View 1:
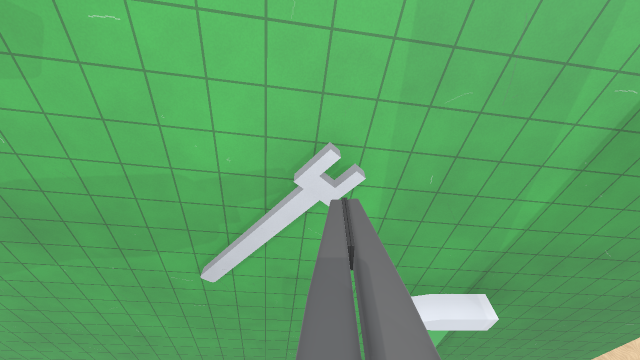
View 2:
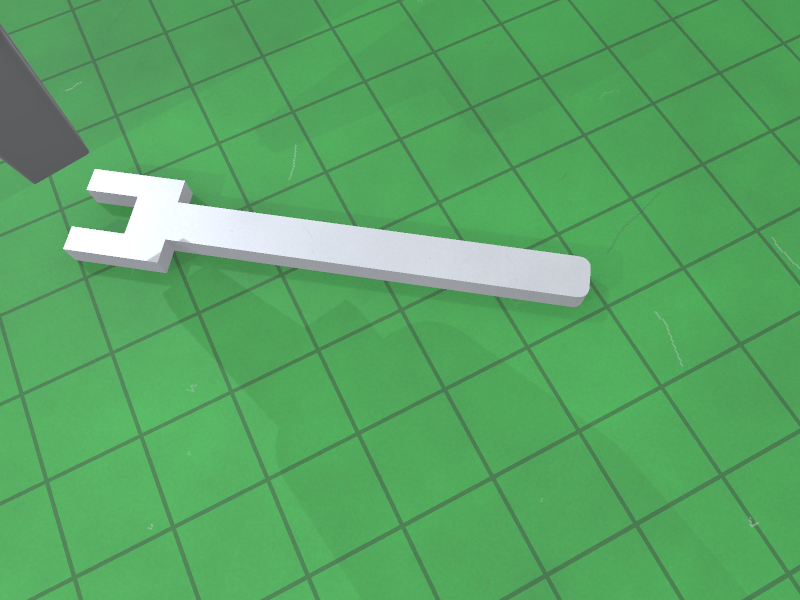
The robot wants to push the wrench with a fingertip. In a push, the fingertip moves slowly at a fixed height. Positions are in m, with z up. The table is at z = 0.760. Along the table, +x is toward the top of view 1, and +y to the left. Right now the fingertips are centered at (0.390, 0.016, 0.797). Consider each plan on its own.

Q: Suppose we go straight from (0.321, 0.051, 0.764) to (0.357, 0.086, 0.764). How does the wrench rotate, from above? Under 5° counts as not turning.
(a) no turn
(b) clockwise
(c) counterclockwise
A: b

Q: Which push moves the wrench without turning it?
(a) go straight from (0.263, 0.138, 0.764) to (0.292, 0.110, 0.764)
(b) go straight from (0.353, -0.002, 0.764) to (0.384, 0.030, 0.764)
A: (a)

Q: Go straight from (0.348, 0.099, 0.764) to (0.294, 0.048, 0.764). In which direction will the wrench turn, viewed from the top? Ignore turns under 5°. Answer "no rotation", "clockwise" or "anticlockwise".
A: anticlockwise

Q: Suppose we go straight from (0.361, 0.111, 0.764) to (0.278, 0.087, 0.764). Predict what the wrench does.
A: It slides, and turns counterclockwise by about 25° (seen from above).

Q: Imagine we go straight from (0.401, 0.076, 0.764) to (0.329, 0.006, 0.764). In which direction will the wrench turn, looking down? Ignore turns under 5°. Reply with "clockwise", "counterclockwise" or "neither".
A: clockwise

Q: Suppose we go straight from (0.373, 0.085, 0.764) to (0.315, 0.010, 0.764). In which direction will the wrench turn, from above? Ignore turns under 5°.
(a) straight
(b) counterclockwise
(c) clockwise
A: c

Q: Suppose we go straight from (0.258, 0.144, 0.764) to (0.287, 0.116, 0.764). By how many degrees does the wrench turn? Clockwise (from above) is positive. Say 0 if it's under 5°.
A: 0

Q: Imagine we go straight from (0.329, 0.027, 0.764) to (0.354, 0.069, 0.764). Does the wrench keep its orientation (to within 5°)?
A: No.

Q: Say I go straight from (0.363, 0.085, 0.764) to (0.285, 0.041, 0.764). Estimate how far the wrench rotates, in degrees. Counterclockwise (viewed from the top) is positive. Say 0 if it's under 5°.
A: 43

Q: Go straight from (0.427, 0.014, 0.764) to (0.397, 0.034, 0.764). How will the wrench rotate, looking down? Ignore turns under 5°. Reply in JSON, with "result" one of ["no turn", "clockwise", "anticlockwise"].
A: {"result": "no turn"}

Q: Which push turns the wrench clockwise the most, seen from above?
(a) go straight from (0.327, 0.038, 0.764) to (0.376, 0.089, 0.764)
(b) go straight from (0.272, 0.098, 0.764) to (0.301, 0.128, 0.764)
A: (b)
